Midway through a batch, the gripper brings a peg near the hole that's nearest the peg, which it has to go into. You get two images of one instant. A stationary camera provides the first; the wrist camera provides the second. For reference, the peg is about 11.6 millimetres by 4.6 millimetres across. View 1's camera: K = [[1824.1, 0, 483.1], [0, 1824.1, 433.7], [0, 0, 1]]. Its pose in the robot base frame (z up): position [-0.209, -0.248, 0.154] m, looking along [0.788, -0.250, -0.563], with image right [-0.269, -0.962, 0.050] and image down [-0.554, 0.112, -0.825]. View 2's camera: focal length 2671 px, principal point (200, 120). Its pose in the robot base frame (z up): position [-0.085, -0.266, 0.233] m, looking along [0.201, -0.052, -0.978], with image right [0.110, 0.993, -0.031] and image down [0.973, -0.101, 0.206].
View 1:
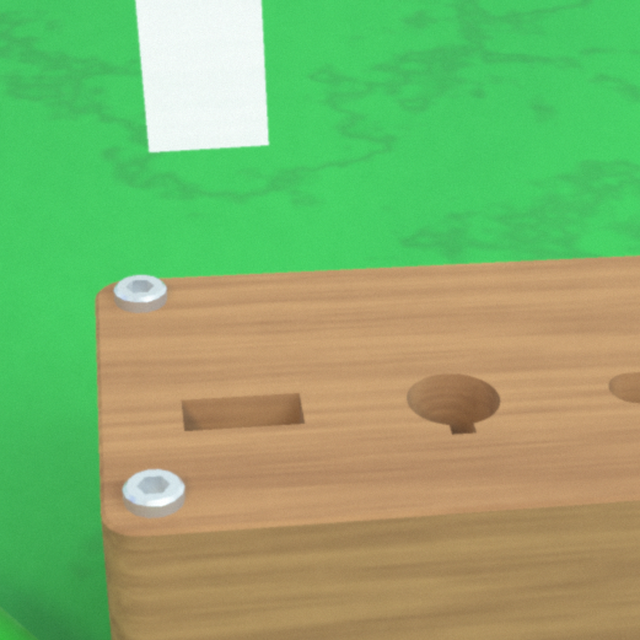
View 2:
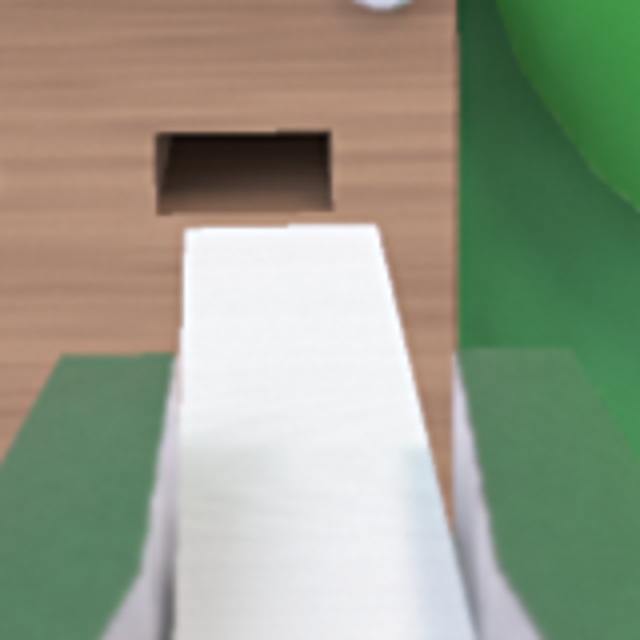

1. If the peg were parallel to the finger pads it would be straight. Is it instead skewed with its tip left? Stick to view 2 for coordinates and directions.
Yes

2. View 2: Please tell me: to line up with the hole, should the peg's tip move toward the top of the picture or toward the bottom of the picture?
Down

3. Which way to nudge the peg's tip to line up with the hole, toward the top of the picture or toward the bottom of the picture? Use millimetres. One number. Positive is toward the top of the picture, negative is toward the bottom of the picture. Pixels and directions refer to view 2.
-2.3

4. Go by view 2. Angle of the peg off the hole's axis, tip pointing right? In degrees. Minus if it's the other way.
-2

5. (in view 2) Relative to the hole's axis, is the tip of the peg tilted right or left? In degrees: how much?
2° left

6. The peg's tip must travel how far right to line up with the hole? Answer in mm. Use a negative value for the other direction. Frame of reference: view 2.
-2.8

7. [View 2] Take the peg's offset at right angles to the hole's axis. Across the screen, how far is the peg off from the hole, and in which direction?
2.8 mm to the right

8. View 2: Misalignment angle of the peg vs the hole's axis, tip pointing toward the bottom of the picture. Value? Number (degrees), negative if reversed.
-1

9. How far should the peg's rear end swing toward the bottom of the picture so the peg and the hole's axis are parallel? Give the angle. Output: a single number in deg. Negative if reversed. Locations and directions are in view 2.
-1

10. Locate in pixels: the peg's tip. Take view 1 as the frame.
(207, 138)

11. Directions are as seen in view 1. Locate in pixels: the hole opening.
(242, 411)

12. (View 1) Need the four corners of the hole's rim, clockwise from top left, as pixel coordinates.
(181, 400), (299, 393), (305, 423), (184, 431)

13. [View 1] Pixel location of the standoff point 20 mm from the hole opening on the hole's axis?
(238, 254)

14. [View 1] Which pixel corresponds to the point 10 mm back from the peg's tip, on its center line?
(201, 43)

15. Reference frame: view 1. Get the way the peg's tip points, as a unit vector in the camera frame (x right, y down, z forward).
[-0.02, 0.83, 0.55]

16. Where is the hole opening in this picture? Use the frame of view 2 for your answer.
(243, 172)

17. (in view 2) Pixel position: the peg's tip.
(281, 263)

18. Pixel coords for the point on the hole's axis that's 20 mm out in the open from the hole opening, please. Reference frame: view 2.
(239, 240)

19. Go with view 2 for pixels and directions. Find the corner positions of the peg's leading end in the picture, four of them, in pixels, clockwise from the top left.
(185, 229), (375, 225), (376, 297), (187, 302)

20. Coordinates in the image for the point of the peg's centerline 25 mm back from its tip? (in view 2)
(294, 395)

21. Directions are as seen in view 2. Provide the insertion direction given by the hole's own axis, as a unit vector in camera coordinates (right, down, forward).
[0.03, -0.21, 0.98]

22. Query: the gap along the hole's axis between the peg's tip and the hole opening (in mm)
34.4

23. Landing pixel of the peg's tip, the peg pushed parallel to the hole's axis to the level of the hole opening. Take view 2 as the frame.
(281, 143)

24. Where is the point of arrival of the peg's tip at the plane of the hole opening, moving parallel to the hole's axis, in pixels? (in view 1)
(218, 424)

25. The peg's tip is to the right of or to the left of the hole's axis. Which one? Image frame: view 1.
Left
